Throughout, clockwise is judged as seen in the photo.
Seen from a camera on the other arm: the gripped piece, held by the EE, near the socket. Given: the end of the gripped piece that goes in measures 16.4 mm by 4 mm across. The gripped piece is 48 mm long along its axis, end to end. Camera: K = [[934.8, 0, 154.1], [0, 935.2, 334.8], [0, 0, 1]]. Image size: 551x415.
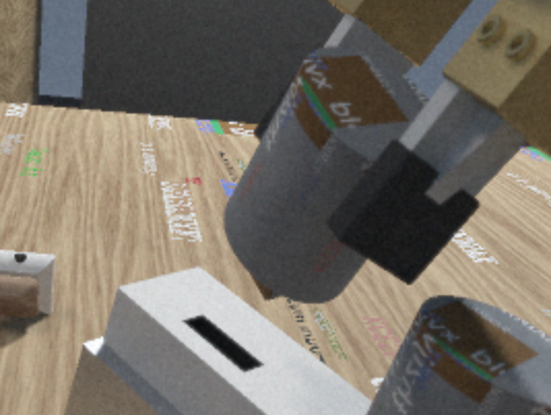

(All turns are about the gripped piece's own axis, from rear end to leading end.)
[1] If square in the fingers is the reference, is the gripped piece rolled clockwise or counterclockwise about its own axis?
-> counterclockwise
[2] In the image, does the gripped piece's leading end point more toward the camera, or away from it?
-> away
